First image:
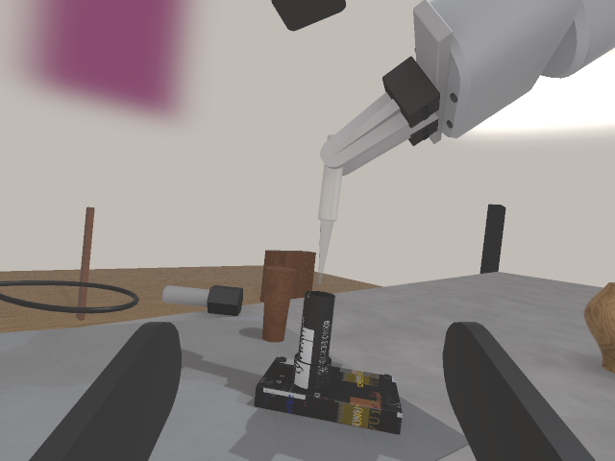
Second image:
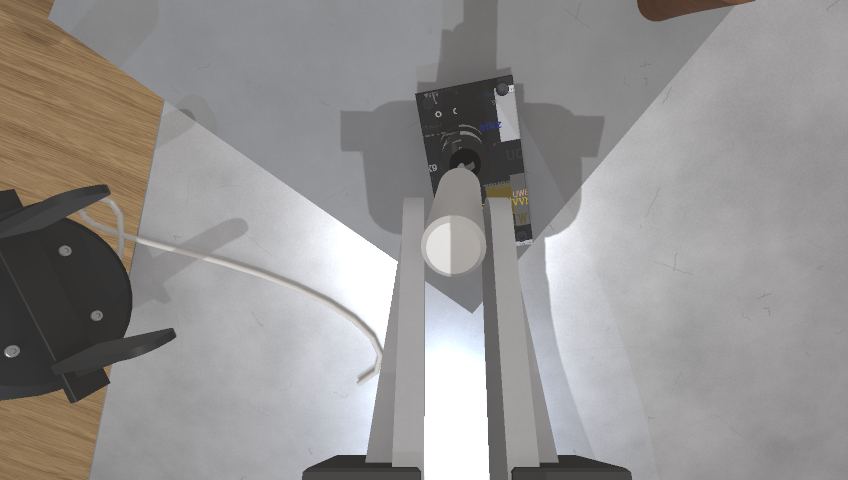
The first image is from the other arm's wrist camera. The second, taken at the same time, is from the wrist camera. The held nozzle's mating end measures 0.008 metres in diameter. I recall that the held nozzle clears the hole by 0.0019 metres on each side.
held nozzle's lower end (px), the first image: x=319, y=283
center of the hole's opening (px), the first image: x=320, y=294
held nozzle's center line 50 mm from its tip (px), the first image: x=329, y=201
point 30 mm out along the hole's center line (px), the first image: x=325, y=245
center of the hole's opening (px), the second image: x=465, y=164
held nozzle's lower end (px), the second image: x=461, y=165
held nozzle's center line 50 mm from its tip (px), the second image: x=458, y=197
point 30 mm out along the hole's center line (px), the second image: x=467, y=178
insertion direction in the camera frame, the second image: [0.06, -0.30, 0.95]
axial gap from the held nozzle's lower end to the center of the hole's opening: 0.006 m
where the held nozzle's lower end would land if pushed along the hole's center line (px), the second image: x=461, y=162
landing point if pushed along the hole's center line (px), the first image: x=318, y=294
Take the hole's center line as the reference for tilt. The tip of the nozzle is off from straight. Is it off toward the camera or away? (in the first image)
away
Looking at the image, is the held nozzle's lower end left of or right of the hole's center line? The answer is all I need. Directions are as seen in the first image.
left
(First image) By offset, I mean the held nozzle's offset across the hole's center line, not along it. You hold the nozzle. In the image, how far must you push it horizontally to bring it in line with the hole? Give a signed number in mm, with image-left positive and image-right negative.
-1 mm
